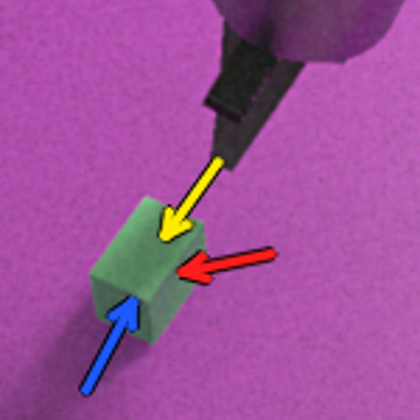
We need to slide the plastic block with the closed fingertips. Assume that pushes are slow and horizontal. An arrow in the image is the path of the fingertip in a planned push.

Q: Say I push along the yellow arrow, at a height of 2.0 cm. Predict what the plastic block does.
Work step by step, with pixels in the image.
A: The push goes from (218, 161) to (165, 235).
In the image, it goes mostly down.
The center of mass is at (149, 270). Projected to the push's height, it's at (148, 259).
The push's line passes through the center of mass.
Pushing down, through the center of mass, slides it with almost no turn.
Answer: It slides along with almost no turn.
